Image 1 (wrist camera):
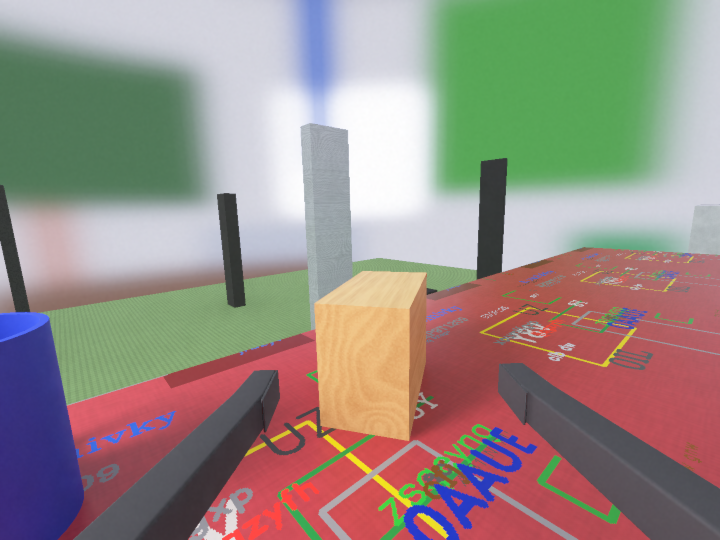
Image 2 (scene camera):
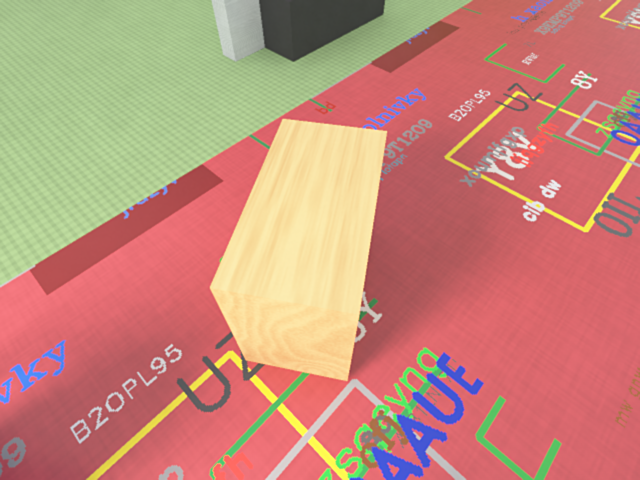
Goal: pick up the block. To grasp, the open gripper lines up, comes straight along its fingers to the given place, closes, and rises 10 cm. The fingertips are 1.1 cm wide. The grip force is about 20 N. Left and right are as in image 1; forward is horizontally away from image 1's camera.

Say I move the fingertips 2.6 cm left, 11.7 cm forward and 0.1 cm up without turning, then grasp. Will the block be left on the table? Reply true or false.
true

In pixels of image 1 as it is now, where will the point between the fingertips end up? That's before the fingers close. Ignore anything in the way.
[337, 296]

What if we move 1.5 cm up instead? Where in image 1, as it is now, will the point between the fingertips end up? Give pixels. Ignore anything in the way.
[388, 341]

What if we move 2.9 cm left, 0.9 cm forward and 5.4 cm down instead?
[320, 490]

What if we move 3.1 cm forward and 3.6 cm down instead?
[384, 417]

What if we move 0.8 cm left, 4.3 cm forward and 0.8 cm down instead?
[366, 352]
